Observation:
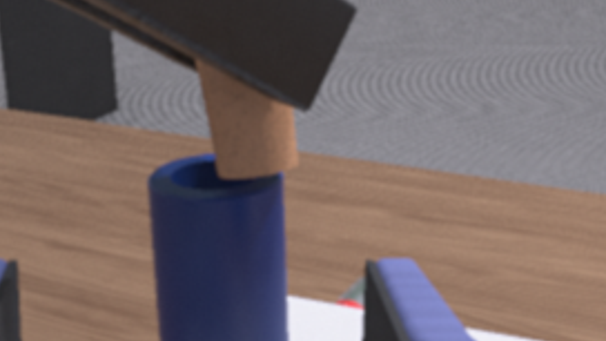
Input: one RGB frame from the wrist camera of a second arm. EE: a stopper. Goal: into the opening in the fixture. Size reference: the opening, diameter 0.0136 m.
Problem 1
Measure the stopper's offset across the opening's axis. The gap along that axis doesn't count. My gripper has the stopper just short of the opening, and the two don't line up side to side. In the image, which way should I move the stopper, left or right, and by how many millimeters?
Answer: Left, 6 mm
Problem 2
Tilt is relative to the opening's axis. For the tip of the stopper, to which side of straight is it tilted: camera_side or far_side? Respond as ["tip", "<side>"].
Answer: ["tip", "camera_side"]
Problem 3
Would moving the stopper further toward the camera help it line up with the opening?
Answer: No
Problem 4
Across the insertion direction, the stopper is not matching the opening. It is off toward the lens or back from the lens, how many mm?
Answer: Toward the lens, 5 mm.
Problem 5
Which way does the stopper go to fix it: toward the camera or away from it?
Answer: Away from the camera, 5 mm.
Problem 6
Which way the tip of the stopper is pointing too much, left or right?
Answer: It points too much to the right.
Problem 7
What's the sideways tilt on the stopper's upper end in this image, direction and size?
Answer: Left, 6°
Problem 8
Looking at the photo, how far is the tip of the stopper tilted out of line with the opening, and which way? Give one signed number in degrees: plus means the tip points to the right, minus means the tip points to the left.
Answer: 6°
